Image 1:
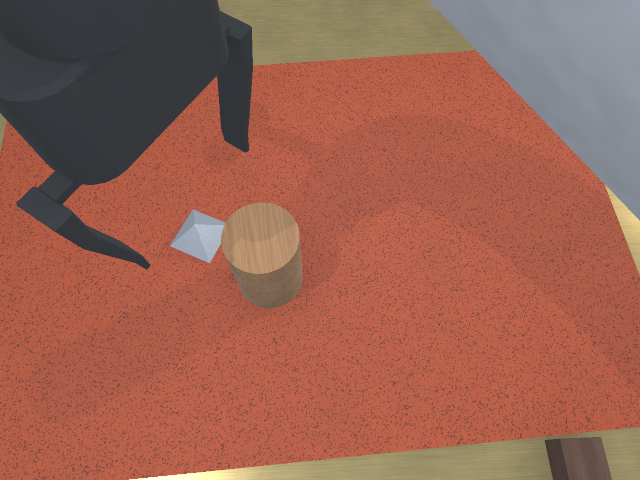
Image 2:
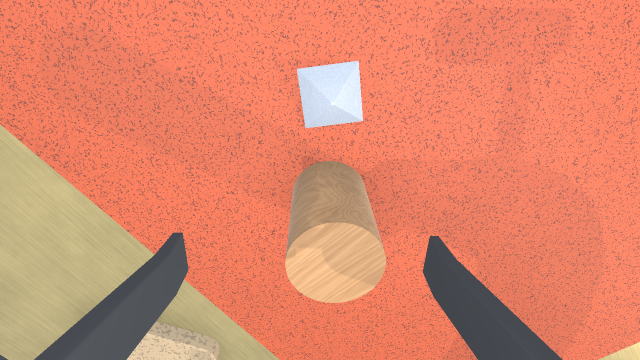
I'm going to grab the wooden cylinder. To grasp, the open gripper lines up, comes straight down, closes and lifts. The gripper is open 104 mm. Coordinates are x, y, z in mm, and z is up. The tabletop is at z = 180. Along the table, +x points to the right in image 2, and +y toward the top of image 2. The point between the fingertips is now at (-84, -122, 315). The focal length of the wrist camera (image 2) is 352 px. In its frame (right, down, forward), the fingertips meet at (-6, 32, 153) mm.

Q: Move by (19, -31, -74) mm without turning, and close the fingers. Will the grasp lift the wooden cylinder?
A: Yes.

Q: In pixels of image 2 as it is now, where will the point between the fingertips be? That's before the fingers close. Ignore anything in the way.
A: (338, 221)

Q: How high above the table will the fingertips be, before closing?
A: 60 mm

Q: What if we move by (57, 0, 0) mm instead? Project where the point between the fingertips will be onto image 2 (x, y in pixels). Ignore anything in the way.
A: (436, 251)

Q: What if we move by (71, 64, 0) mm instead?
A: (503, 106)

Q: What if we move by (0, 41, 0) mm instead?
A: (305, 165)
